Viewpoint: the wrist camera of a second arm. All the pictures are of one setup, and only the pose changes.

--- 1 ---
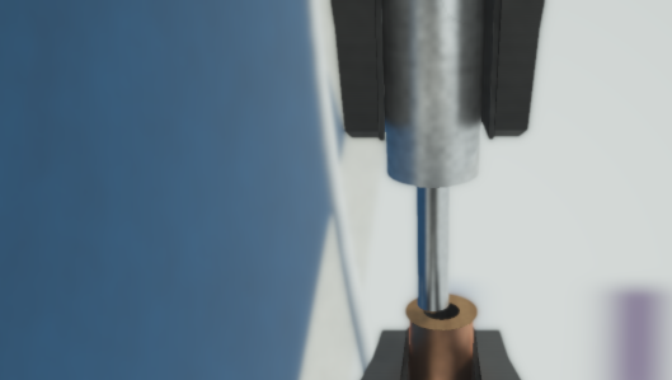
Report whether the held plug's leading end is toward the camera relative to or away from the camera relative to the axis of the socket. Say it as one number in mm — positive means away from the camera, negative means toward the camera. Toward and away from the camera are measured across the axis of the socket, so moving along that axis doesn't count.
-1.4

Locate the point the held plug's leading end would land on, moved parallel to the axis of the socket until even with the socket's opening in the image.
(433, 316)

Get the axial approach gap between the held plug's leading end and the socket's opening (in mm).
1.3 mm

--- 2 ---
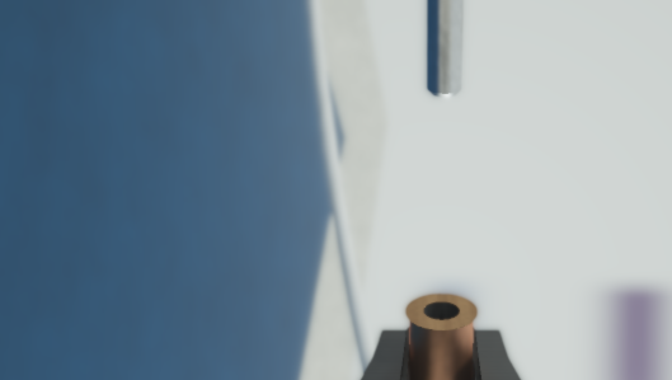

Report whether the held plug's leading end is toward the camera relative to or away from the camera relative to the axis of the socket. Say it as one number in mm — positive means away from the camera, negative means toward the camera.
0.0

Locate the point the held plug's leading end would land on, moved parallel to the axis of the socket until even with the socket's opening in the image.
(441, 310)

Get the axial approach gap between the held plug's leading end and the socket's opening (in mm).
27.9 mm

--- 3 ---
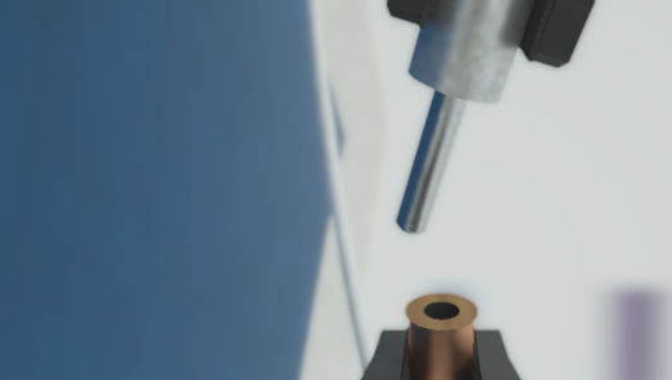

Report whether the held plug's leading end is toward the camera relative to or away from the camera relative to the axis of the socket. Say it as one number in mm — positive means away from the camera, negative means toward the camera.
-0.4

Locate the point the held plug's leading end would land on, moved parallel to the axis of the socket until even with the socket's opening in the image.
(410, 312)

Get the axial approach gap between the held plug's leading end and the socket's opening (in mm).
11.7 mm

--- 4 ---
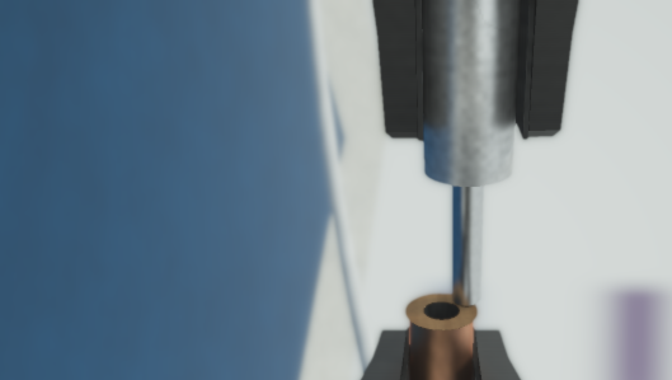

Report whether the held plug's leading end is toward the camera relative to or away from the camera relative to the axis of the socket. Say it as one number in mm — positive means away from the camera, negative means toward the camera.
2.1

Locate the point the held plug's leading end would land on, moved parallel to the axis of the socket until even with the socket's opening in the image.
(466, 303)

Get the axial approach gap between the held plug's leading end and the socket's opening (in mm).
0.2 mm

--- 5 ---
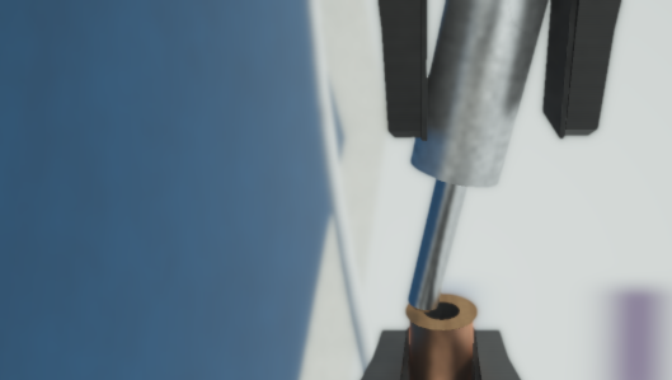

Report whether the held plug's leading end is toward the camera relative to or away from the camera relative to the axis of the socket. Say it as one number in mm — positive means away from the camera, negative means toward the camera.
-1.7

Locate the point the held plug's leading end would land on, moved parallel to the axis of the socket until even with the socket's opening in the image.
(421, 317)

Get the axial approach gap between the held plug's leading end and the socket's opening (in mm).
1.6 mm

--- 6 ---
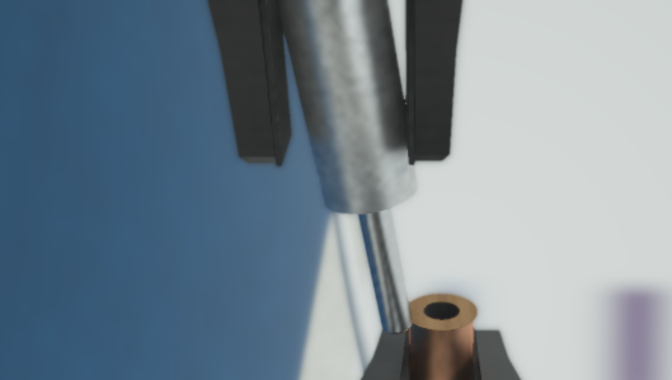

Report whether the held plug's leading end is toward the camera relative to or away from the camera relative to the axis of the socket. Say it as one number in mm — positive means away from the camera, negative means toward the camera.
-4.7

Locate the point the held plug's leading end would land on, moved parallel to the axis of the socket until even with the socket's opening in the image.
(397, 330)

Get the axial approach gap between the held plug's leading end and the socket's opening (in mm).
0.4 mm

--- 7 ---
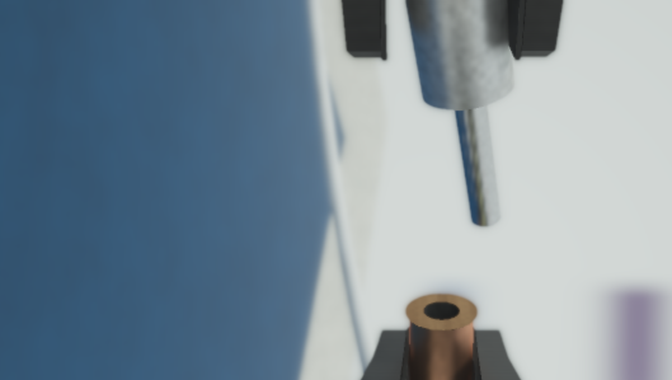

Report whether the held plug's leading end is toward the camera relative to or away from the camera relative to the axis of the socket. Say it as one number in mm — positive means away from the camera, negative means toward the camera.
5.2

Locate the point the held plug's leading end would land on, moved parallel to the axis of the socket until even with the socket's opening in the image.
(483, 292)

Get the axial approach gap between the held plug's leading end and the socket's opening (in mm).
10.3 mm

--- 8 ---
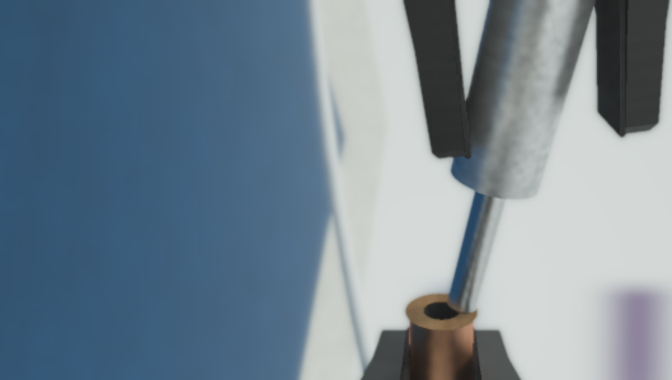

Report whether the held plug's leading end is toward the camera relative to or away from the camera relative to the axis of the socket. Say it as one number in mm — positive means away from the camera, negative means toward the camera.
0.1

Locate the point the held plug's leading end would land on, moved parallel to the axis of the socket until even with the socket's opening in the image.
(460, 310)

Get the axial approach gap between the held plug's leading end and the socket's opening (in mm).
0.4 mm
